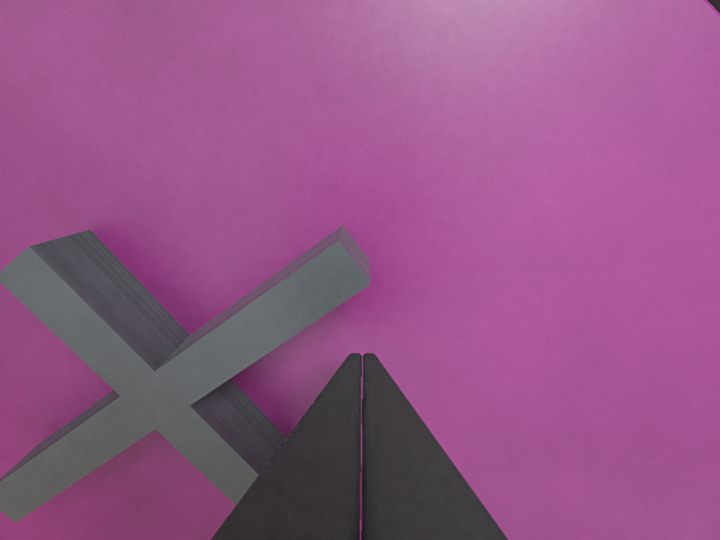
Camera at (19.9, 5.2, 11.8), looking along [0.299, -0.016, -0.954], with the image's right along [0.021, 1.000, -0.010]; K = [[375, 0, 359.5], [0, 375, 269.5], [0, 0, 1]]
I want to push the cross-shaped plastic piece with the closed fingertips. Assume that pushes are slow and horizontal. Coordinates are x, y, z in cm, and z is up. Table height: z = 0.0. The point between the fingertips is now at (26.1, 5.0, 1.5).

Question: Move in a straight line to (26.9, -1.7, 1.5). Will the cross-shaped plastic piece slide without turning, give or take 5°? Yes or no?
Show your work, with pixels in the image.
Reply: The push goes from (362, 360) to (154, 387).
In the image, it goes mostly left.
The center of mass is at (173, 378). Projected to the push's height, it's at (168, 385).
The push's line passes through the center of mass.
Pushing left, through the center of mass, slides it with almost no turn.
Answer: Yes

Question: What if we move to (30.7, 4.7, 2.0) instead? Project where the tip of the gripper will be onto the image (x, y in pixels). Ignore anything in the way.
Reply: (354, 490)

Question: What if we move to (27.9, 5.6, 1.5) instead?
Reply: (381, 410)

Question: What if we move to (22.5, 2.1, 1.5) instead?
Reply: (257, 251)

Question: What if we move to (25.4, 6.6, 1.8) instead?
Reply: (413, 344)
